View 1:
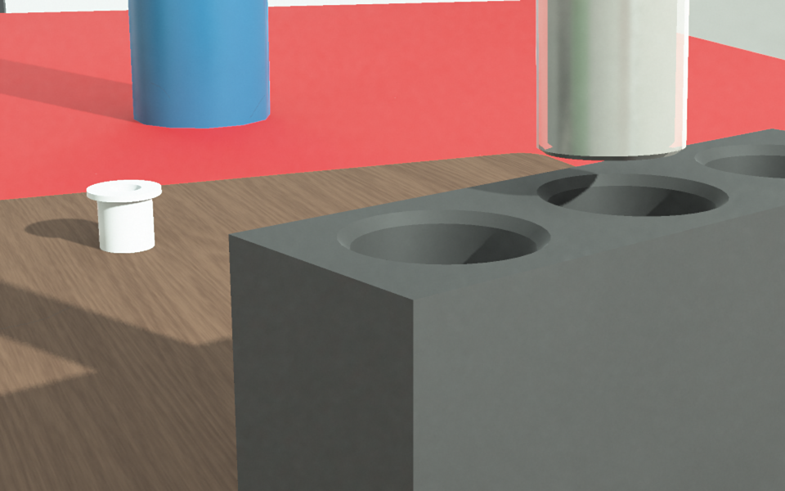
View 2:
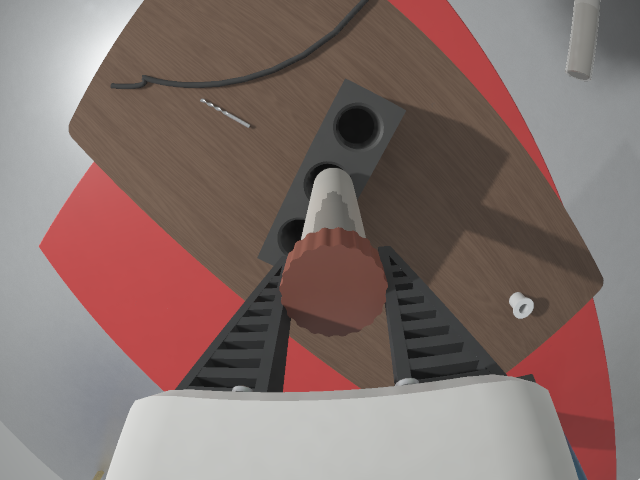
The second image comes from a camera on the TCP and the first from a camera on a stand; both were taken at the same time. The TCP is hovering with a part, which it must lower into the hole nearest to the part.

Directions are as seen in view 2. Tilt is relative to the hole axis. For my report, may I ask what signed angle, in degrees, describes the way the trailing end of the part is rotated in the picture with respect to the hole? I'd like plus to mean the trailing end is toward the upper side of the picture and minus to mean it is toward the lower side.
-2.5°

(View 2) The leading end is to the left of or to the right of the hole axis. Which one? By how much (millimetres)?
4.1 mm right

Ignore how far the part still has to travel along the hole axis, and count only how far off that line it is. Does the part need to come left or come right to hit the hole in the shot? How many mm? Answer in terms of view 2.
Left, 4.1 mm

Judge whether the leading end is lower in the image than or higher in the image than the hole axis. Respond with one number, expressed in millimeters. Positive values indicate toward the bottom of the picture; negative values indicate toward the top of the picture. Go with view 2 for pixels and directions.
-0.7

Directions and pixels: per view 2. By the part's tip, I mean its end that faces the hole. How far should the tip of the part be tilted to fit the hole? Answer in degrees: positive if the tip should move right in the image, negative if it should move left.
+2.4°
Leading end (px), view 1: (610,151)
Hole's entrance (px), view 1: (631,193)
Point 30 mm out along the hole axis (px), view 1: (638,30)
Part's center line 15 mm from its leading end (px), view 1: (611,69)
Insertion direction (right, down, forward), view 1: [0.00, 0.96, 0.26]
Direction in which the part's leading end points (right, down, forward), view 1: [0.03, 0.98, 0.21]
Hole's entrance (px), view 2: (327,185)
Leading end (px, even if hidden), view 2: (333,186)
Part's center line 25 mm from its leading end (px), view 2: (333,196)
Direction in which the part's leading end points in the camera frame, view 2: [0.02, -0.39, 0.92]
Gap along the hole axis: 7.8 mm
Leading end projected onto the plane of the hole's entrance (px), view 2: (333,184)
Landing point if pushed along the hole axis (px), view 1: (608,192)

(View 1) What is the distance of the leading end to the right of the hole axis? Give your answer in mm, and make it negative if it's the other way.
-4.2
